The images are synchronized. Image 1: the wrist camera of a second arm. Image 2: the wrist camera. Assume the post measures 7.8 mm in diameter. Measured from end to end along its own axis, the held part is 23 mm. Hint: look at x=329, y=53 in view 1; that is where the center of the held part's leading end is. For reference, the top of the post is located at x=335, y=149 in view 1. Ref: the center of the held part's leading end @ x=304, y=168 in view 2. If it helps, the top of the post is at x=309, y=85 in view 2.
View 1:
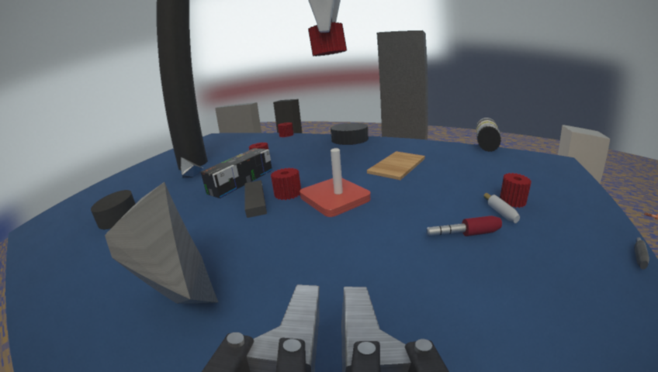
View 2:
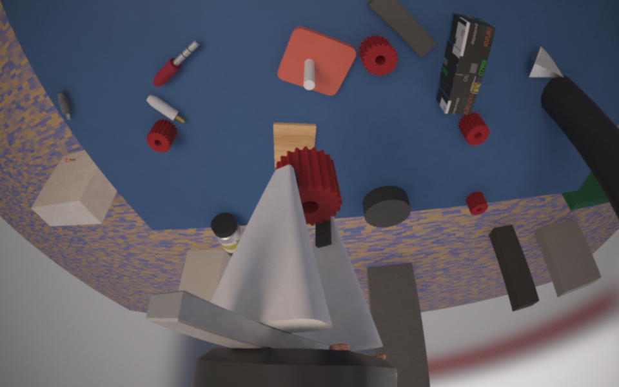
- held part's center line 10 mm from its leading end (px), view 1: x=327, y=41
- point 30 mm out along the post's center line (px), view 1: x=332, y=115
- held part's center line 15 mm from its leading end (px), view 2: x=307, y=193
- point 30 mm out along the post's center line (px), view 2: x=309, y=108
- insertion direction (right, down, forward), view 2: [0.00, -0.77, 0.64]
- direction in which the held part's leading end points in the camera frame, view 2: [-0.09, -0.76, 0.64]
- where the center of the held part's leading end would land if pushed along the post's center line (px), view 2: x=306, y=87
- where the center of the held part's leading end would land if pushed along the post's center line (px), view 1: x=337, y=149

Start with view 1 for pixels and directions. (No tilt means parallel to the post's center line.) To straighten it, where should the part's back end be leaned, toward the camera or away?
It should be leaned toward the camera.

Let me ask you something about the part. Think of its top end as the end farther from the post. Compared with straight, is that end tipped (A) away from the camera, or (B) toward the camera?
A

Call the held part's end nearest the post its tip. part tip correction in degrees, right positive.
-4

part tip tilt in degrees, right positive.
4

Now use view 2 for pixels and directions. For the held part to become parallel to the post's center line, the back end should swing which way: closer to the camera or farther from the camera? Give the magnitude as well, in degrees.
0°
